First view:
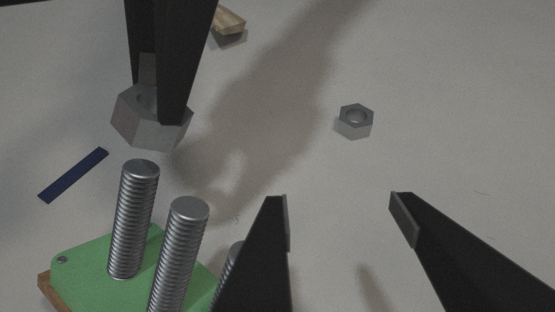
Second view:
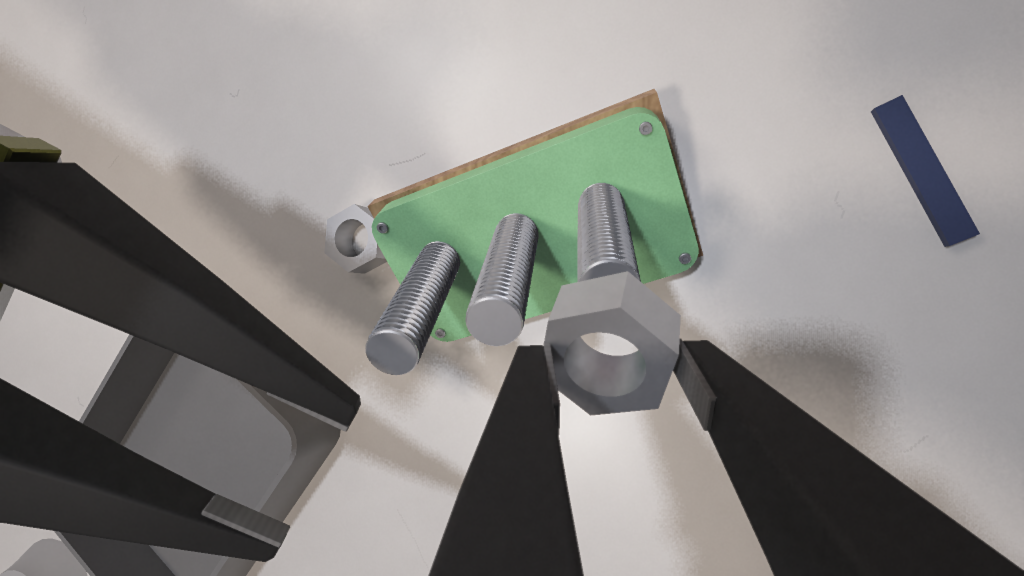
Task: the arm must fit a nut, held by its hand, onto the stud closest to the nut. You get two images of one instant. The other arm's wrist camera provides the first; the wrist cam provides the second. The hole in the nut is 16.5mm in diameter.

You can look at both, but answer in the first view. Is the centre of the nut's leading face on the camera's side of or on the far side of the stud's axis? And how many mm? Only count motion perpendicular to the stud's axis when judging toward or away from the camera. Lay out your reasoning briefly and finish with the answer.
The first view: leading end at (148, 131), stud at (142, 167)
The second view: leading end at (612, 326), stud at (609, 288)
Let g be the gap along the axis, d the offset away from the first view's camera, and s the offset to the right in the first view
s ≈ 0.0 mm
In the first view it looks 15.0 mm out along the axis: 0.85 g + 0.52 d = 15.0
In the second view it looks 0.0 mm across the axis (right is positive): 0.89 d - 0.46 s = 0.0
Solving: g = 17.6 mm, d = 0.0 mm
So: 0.0 mm

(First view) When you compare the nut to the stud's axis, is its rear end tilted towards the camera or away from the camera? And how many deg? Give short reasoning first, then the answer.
If it were straight, the nut would be seen about 64° from end-on
It's seen about 57° from end-on
Its rear end leans 64 - 57 = 7° towards the camera, so its leading end points away from the camera
So: Towards, 7 deg

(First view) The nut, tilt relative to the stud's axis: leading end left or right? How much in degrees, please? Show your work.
Leading end at (148, 131)
10 mm back along its center line: (155, 111)
If it were straight, that would be at (152, 109)
The difference has a component of 3.4 px right
At about 2.67 px/mm, that's 3.4 / 2.67 = 1.3 mm
Its rear end leans asin(1.3 / 10) = 7° that way, so its leading end points left
So: Left, 7 deg
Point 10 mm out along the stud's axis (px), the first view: (145, 147)
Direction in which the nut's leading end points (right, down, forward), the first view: [-0.46, 0.75, 0.48]
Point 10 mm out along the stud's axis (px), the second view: (611, 308)
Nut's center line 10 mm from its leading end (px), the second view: (606, 354)
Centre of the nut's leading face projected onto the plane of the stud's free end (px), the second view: (609, 288)
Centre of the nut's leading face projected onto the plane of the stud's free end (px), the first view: (142, 167)
